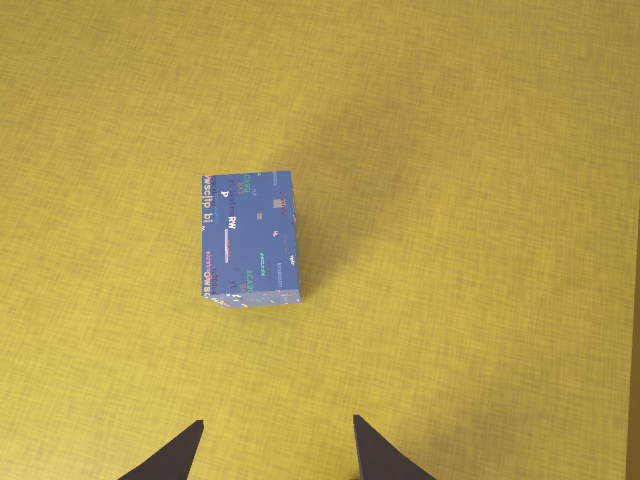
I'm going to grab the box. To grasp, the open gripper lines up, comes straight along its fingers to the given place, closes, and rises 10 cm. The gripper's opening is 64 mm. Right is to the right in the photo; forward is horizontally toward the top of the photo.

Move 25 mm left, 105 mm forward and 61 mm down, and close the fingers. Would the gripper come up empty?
No.

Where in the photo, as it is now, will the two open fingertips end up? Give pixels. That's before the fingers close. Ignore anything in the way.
(202, 229) and (302, 226)
